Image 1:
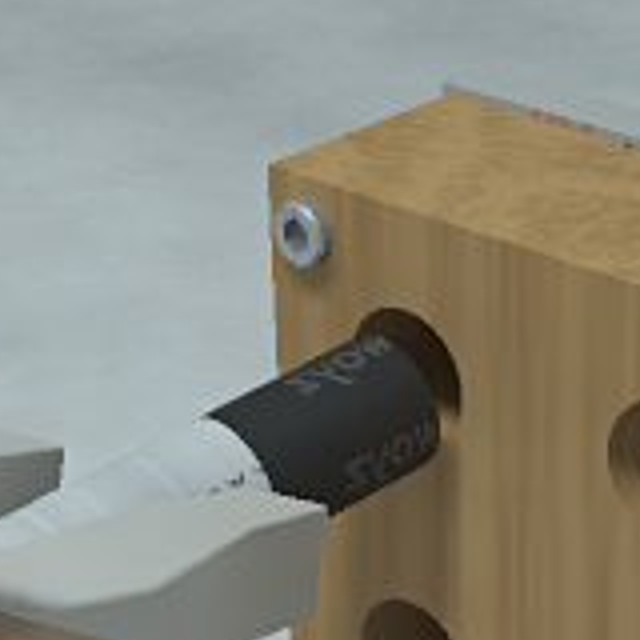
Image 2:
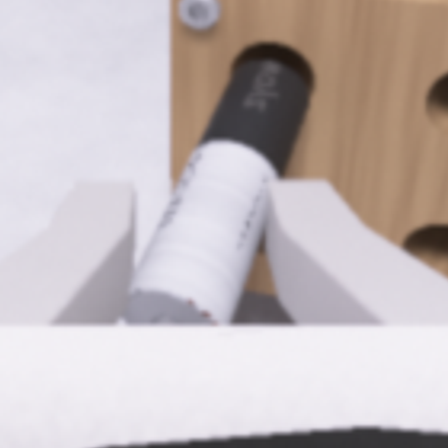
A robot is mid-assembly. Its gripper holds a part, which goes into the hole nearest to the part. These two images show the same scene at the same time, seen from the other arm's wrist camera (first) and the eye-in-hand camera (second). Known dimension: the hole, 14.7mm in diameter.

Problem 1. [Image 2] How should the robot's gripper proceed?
Tilt the part's rear end 4.1° right and 6.8° toward the camera, pivoting on its tip. Move the part 1.6 mm toward the camera. Then guide it straight in.
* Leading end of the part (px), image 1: (393, 400)
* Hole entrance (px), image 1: (406, 378)
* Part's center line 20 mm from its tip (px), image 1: (238, 482)
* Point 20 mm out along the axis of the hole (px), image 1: (264, 446)
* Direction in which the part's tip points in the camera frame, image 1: [0.69, -0.45, 0.56]
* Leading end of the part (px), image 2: (269, 93)
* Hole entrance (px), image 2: (272, 78)
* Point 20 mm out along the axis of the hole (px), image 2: (250, 148)
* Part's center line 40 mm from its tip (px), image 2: (193, 269)
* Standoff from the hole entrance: 2.0 mm
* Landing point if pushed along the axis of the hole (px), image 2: (271, 86)
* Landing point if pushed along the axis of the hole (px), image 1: (406, 393)
